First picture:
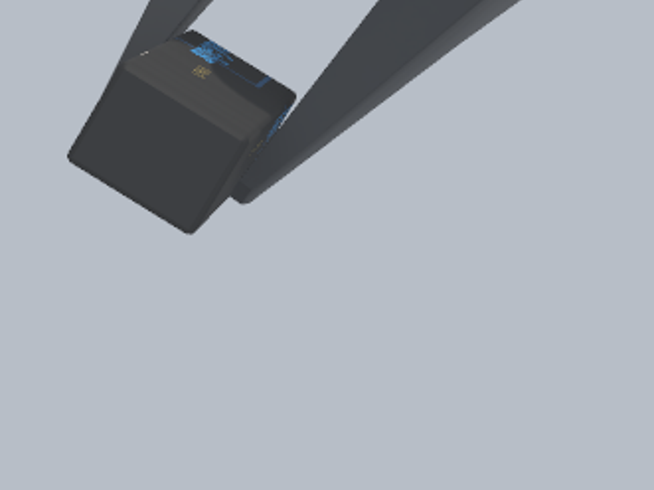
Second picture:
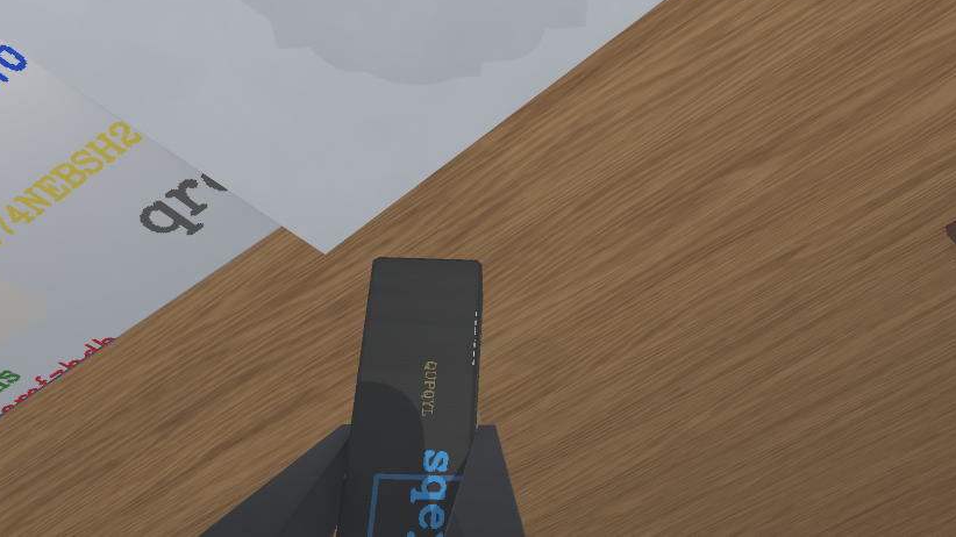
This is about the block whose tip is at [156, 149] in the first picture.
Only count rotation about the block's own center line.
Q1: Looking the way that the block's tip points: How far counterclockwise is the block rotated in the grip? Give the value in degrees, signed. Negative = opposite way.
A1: -5
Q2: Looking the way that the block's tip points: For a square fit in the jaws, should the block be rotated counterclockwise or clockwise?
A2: counterclockwise
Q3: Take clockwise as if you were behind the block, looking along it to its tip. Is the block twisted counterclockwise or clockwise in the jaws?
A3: clockwise
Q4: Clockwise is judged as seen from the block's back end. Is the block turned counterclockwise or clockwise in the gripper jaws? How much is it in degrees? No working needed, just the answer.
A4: clockwise, 5°
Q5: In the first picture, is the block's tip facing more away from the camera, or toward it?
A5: toward
